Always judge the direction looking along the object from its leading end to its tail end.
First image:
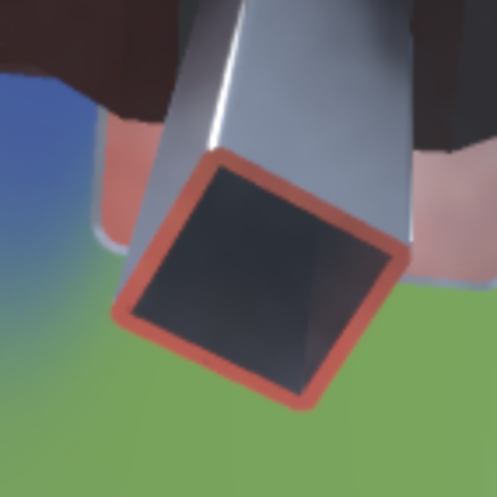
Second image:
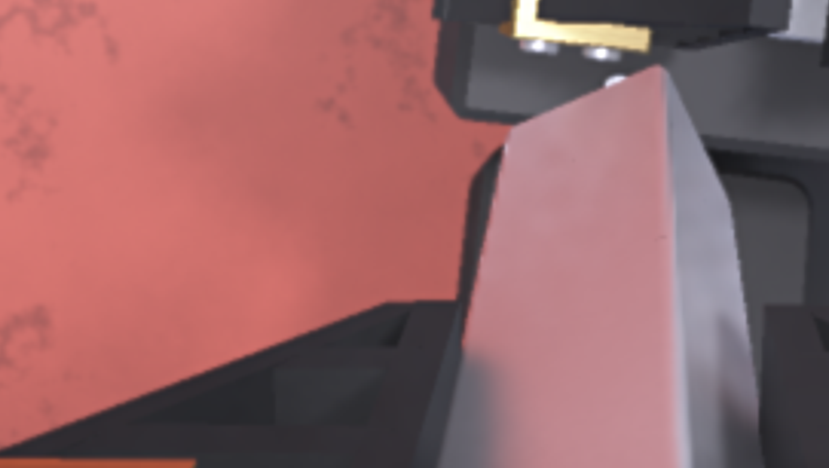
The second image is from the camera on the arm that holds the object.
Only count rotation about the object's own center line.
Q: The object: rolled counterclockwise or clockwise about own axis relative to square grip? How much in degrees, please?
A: clockwise, 25°
